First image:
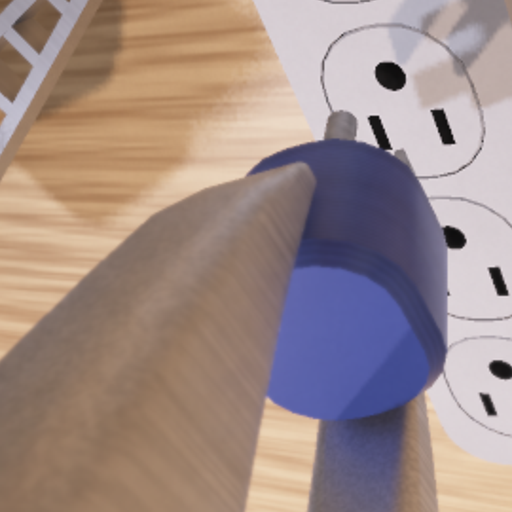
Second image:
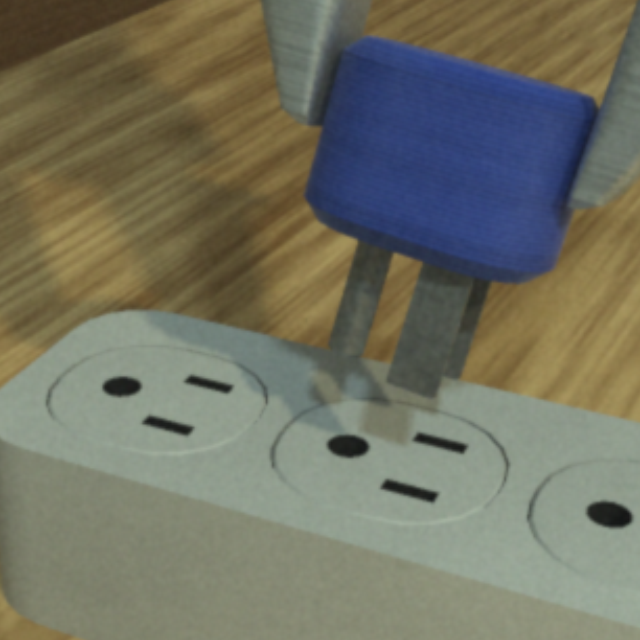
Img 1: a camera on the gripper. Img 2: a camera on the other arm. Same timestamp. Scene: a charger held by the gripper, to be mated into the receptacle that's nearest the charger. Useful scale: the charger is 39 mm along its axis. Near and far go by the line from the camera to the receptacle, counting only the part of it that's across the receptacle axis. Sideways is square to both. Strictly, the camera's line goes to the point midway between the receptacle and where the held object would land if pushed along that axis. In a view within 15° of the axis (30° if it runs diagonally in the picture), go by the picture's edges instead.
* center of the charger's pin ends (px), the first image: x=357, y=149
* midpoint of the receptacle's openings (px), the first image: x=401, y=105
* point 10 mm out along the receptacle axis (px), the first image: x=378, y=137
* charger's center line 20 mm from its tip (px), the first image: x=343, y=237
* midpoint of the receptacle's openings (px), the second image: x=388, y=456
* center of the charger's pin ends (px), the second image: x=386, y=368
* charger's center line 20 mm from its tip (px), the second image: x=432, y=218
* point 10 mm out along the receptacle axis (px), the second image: x=394, y=392
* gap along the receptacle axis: 0.0144 m
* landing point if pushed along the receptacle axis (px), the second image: x=379, y=461
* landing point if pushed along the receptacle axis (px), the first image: x=391, y=102
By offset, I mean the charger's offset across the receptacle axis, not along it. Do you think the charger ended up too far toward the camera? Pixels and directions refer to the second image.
Yes
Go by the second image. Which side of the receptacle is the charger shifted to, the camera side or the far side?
The camera side, 1.3 mm.
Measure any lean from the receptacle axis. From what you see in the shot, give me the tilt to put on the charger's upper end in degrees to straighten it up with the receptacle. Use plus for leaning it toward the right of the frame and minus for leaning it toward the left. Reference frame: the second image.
-12.0°
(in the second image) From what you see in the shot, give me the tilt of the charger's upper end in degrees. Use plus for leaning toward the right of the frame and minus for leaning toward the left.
12.0°
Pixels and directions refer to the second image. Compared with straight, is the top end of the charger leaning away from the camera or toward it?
Away
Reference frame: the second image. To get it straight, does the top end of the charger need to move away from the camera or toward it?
Toward
